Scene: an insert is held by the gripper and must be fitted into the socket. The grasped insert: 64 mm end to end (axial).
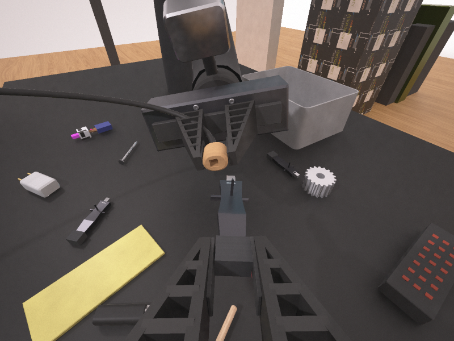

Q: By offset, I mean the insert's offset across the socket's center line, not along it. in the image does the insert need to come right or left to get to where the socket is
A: left

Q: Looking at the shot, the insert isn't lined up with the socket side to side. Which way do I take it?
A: Left

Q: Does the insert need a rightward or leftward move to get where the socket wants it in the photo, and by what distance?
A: Leftward, 10.8 mm

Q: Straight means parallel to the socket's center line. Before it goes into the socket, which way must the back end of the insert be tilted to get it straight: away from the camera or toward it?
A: The back end must be tilted 6.4° away from the camera.

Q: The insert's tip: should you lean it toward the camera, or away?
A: toward

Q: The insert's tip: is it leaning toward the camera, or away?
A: away

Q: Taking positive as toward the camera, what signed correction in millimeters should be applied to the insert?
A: +2.2 mm

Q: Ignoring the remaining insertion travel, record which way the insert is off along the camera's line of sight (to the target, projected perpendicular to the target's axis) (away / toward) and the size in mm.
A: Away, 2.2 mm

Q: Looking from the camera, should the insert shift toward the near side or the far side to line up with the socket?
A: Near side
